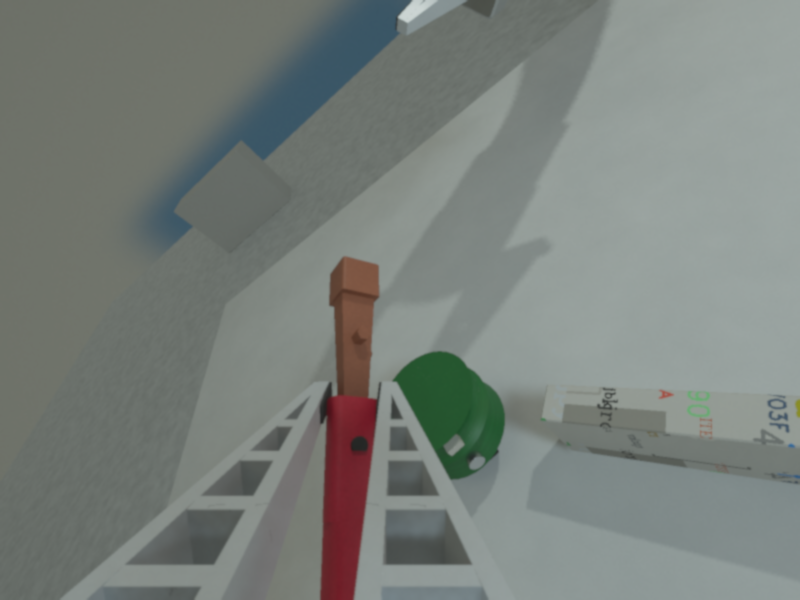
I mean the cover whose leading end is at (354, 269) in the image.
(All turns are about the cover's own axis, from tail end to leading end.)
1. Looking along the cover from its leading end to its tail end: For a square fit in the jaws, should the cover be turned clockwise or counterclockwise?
clockwise

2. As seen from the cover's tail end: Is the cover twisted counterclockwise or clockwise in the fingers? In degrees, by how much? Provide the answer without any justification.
clockwise, 28.7°
